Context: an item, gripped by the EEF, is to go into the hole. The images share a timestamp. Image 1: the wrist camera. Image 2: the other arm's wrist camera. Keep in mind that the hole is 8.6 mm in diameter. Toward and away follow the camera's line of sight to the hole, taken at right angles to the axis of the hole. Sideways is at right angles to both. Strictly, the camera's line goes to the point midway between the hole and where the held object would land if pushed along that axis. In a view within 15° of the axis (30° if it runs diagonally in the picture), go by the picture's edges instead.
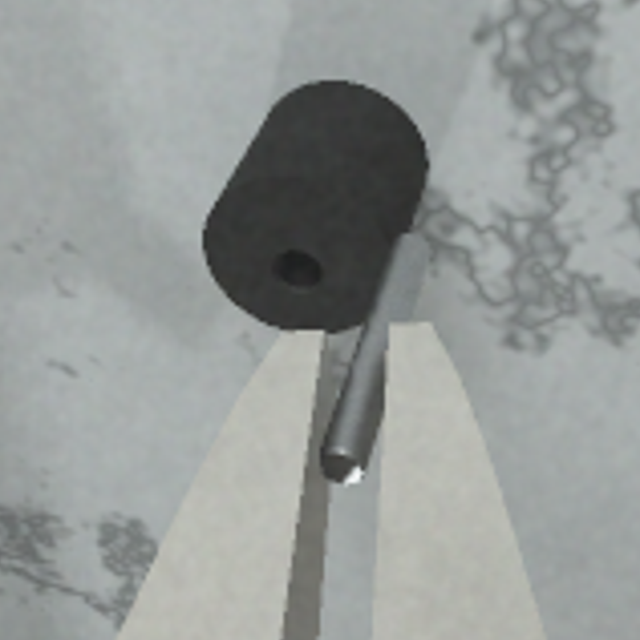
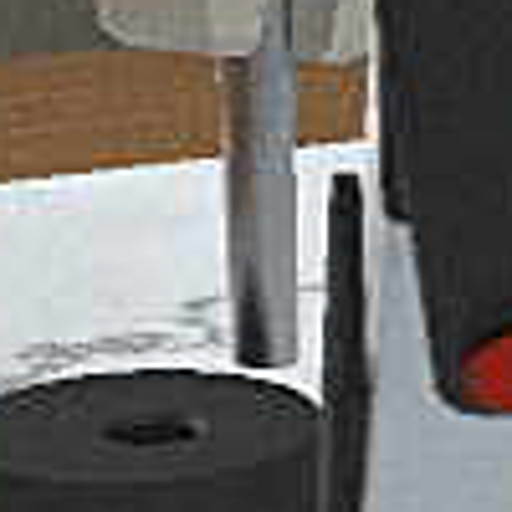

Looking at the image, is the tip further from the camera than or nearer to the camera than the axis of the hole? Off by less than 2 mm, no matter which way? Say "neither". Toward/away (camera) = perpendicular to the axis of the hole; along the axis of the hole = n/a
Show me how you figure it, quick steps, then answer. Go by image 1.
Image 1: tip at (411, 248), hole at (298, 272)
Image 2: tip at (265, 362), hole at (155, 428)
Let g be the gap along the axis, d the offset away from image 1's camera, and s the offset to the right in image 1
s ≈ 17.9 mm
In image 1 it looks -12.3 mm out along the axis: 0.64 g + 0.77 d - 0.05 s = -12.3
In image 2 it looks 6.2 mm out along the axis: 0.95 g - 0.28 d + 0.1 s = 6.2
Solving: g = 0.2 mm, d = -15.0 mm
Answer: Nearer

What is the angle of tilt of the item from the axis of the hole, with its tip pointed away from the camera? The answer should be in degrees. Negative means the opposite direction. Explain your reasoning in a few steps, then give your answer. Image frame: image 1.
If it were straight, the item would be seen about 36° from end-on
It's seen about 37° from end-on
Its rear end leans 37 - 36 = 1° further from the camera, so its tip points nearer to the camera
Answer: -1

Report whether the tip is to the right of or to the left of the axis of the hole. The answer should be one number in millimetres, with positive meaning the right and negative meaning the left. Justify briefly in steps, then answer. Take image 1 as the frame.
Tip at (411, 248), hole at (298, 272)
Gap along the axis ≈ 0.2 mm
Pushed straight in, it lands at (411, 248)
Its miss has a component of 97.3 px to the right
Scale that way ≈ 5.43 px/mm
Offset = 97.3 / 5.43 = 17.9 mm
Answer: +17.9
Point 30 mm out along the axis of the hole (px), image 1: (251, 375)
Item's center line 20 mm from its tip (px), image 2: (259, 171)
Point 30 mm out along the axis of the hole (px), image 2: (136, 111)
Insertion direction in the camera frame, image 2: [0.04, 0.89, 0.44]
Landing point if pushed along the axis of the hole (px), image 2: (265, 364)

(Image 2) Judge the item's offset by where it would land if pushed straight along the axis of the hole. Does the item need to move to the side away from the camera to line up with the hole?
No
